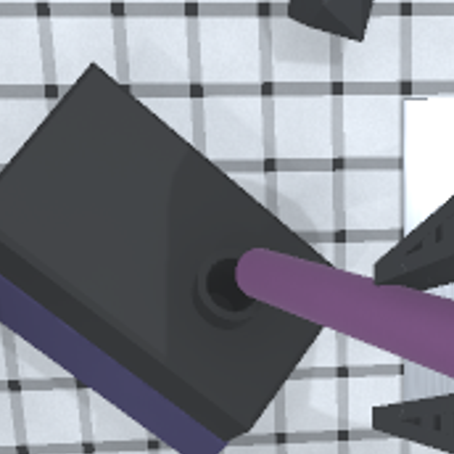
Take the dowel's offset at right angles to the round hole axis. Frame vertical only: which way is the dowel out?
Toward the top

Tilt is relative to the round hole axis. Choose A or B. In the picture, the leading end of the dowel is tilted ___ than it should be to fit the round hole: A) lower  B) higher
B

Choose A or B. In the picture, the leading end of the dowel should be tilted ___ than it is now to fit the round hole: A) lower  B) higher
A

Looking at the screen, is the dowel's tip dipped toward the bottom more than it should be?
No

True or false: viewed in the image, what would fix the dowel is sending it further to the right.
False

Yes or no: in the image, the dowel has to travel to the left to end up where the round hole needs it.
Yes

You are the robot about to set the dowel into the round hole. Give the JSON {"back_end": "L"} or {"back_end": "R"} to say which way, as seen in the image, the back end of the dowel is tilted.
{"back_end": "R"}

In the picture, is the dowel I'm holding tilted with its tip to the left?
Yes
